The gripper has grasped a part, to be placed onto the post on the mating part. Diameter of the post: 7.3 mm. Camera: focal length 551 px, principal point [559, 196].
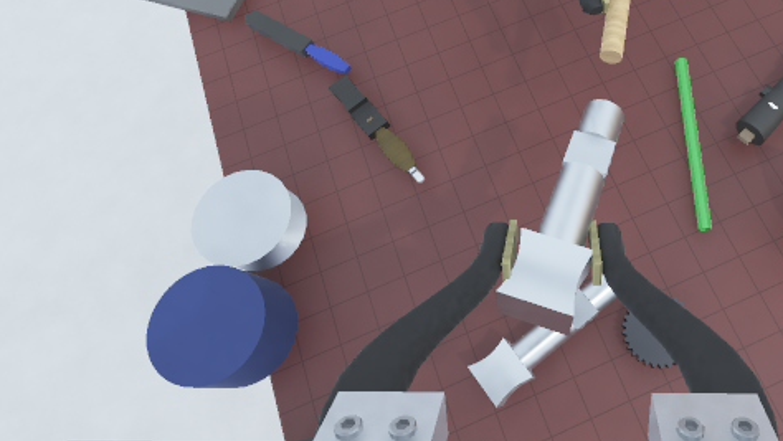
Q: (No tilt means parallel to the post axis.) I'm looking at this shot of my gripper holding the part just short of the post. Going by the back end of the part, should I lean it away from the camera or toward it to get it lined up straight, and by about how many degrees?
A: Away from the camera, 12°
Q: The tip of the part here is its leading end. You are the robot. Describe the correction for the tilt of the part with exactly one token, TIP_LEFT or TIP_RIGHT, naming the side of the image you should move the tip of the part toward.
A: TIP_LEFT
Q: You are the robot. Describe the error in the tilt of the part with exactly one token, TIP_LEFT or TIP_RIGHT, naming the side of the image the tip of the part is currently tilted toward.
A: TIP_RIGHT
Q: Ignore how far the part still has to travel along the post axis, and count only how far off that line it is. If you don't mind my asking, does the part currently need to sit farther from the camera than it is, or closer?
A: farther
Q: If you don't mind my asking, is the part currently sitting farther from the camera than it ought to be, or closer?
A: closer
